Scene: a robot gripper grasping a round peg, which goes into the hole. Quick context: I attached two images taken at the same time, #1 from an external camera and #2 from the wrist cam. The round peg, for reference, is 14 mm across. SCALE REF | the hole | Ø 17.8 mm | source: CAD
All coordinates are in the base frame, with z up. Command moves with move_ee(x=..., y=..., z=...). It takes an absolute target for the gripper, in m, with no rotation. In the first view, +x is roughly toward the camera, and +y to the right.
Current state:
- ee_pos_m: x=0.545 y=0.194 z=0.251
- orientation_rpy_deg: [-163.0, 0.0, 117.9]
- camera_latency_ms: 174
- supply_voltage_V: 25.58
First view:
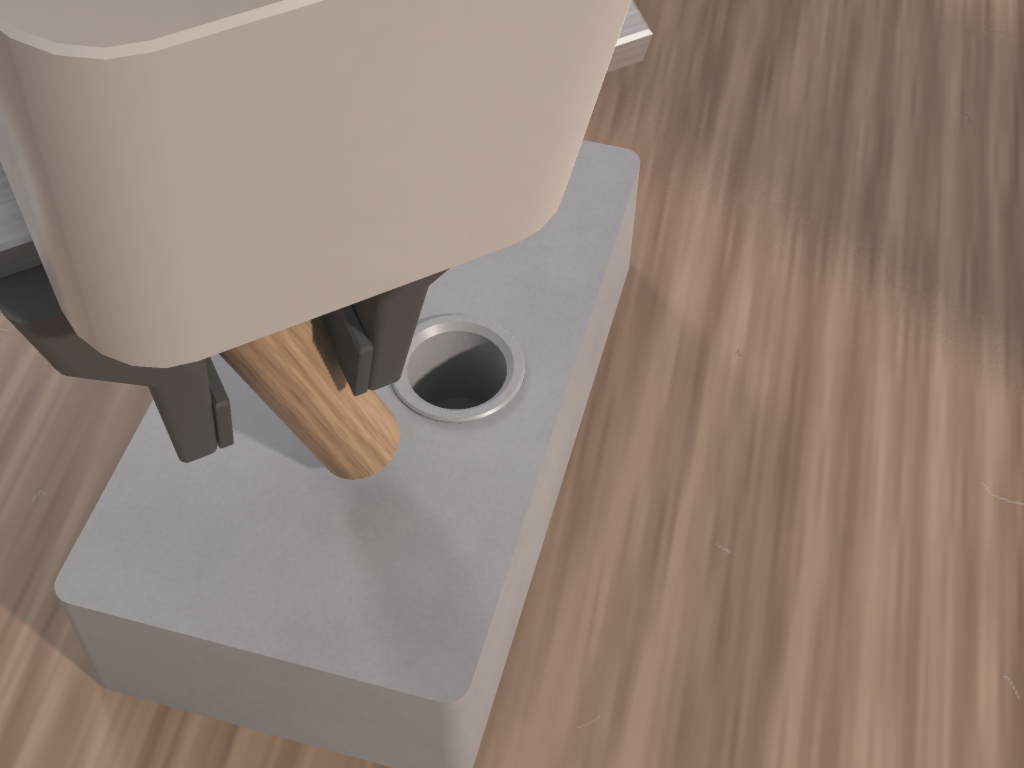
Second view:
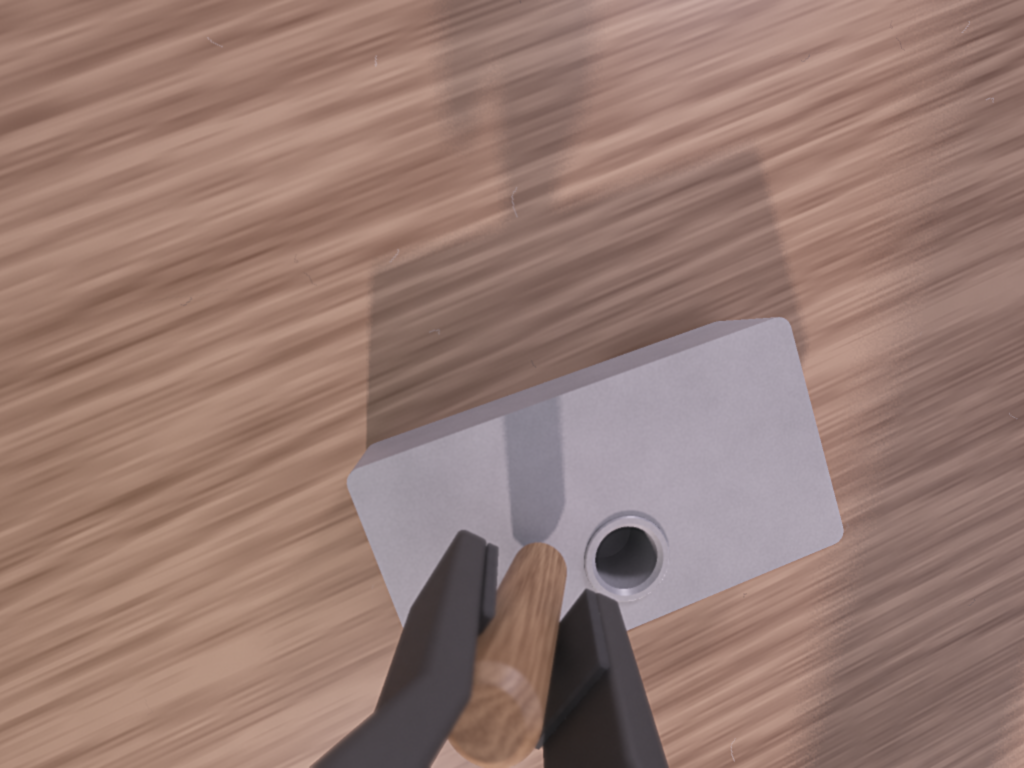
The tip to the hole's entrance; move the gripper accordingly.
move_ee(x=0.525, y=0.209, z=0.247)
